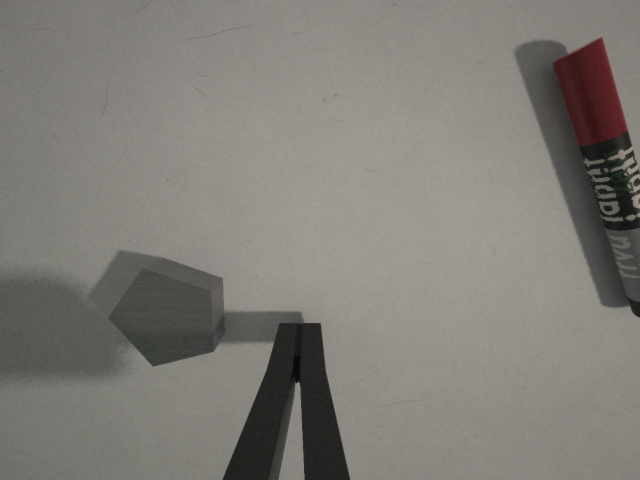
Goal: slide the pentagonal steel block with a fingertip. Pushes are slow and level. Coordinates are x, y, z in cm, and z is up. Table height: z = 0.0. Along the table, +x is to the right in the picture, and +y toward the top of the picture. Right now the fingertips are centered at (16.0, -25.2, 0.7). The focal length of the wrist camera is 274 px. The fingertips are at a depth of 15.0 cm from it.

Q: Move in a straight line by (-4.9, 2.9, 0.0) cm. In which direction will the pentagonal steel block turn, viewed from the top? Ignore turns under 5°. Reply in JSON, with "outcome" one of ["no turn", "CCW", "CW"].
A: {"outcome": "CCW"}

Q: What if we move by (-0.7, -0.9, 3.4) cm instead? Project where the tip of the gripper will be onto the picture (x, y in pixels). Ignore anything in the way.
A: (280, 398)

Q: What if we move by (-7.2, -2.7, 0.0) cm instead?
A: (175, 379)

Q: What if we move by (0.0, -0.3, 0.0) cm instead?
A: (301, 341)

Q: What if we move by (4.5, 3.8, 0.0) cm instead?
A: (386, 270)

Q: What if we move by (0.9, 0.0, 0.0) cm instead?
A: (316, 336)
